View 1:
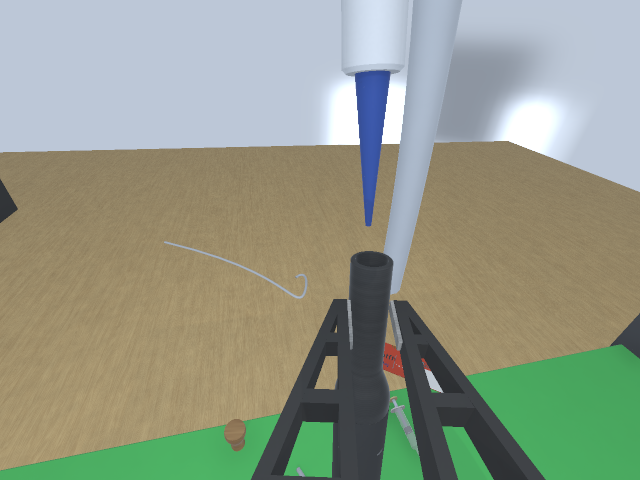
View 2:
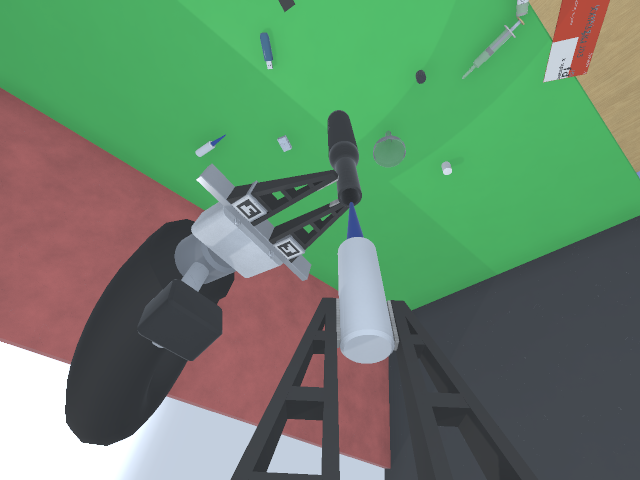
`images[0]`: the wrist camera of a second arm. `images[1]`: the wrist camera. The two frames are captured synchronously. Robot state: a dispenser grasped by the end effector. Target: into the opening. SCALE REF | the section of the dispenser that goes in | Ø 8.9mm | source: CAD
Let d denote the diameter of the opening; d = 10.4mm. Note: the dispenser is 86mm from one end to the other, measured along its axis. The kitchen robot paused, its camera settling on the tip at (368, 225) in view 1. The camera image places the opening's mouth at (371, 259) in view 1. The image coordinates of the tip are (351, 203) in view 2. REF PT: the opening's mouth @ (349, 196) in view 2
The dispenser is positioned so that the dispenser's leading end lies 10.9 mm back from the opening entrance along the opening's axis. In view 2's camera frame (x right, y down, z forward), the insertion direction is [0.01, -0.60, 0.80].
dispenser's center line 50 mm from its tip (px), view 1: (373, 26)
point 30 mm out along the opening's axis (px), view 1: (379, 160)
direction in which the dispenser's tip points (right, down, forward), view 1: [0.04, 0.92, 0.38]
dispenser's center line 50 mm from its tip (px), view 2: (358, 266)
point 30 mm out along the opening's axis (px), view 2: (354, 227)
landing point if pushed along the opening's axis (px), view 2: (349, 193)
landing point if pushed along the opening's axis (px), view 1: (366, 257)
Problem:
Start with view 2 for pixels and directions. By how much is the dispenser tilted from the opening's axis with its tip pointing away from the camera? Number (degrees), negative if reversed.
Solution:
+2
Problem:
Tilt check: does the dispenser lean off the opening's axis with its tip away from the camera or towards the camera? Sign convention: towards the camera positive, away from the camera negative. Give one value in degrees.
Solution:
-2
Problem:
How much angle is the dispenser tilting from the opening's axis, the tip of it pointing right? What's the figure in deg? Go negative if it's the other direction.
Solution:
+1
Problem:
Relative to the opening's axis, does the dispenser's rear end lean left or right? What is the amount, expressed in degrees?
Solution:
left, 1 degree
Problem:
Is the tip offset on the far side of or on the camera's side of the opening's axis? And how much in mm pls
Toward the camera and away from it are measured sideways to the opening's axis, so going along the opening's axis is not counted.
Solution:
camera's side, 1.9 mm
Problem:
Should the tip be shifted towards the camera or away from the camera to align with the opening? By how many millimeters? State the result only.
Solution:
away, 1.9 mm
